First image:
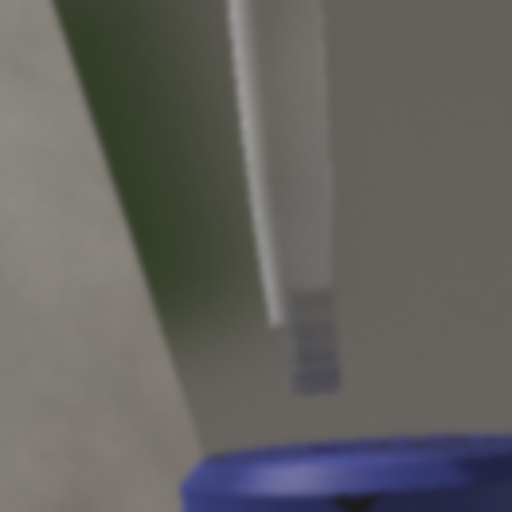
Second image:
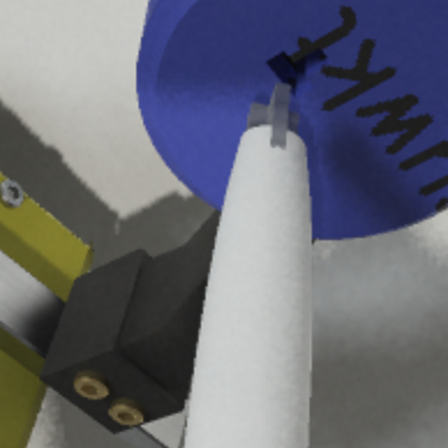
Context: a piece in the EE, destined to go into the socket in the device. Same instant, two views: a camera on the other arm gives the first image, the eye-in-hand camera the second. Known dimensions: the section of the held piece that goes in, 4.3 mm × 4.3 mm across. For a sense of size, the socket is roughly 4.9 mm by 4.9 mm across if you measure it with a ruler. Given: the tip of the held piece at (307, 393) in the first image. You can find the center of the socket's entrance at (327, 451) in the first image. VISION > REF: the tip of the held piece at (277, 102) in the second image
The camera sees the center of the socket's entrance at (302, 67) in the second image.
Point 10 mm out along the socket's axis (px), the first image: (319, 338)
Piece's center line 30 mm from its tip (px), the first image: (278, 31)
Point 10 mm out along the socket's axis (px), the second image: (301, 135)
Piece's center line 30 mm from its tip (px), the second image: (254, 356)
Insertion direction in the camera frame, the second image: [0.06, -0.72, 0.69]
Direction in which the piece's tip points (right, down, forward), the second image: [0.08, -0.72, 0.69]
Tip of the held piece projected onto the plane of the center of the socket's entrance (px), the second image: (279, 67)
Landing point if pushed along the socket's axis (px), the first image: (311, 453)

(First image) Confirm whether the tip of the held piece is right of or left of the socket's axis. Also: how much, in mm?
Left, 1 mm

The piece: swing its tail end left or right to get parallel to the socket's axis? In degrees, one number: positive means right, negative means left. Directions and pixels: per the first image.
0.7

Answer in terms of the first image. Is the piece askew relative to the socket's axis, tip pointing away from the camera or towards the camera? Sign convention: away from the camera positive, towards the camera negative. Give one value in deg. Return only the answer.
1.3

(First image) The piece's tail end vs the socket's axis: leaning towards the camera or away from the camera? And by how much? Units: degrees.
Towards, 1.3 degrees

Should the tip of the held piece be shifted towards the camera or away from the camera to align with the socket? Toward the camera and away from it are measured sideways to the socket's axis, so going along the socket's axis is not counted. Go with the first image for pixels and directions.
Away

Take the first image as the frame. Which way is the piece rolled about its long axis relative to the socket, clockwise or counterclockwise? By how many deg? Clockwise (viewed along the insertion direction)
Counterclockwise, 40.2 degrees

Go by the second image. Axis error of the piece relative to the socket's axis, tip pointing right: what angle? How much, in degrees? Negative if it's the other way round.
1.4
